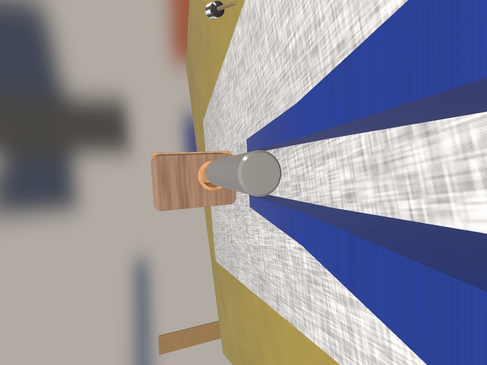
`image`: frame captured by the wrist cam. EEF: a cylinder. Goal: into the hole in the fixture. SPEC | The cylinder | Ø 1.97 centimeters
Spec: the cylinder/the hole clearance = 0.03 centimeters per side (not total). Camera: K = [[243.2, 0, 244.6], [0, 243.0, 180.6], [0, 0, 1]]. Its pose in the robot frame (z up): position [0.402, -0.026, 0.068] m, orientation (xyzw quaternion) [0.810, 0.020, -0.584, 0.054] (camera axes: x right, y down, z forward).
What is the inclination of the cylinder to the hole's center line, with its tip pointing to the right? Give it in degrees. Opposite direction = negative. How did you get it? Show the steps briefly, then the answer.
Tip at [218, 172]
50 mm back along its center line: [237, 172]
If it were straight, that would be at [237, 181]
The difference has a component of 0.6 px to the left
At about 1.72 px/mm, that's 0.6 / 1.72 = 0.3 mm
Its tail end leans asin(0.3 / 50) = 0° that way
Answer: 0

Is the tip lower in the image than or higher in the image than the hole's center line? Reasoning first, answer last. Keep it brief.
Tip at [218, 172], hole at [213, 175]
Gap along the axis ≈ 24.1 mm
Pushed straight in, it lands at [212, 169]
Its miss has a component of 6.1 px toward the top of the picture
Scale that way ≈ 1.18 px/mm
Offset = 6.1 / 1.18 = 5.2 mm
Answer: higher

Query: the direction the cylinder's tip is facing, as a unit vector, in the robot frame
[-1.00, -0.06, 0.00]

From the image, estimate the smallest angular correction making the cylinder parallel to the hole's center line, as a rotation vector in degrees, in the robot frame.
[0, 0, -5]

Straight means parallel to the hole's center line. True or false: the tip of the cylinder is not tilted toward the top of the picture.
True

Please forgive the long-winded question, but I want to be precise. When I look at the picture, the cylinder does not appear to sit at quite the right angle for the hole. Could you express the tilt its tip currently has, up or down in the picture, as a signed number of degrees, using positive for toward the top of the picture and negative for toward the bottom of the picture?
-5°

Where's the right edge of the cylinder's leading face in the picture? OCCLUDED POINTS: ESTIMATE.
[229, 172]

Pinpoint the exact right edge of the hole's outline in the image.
[225, 175]

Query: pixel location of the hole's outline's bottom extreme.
[213, 187]

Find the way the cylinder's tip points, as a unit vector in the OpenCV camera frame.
[-0.31, -0.04, 0.95]

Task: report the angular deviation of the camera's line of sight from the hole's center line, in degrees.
13

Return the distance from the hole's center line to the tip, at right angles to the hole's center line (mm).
5.3
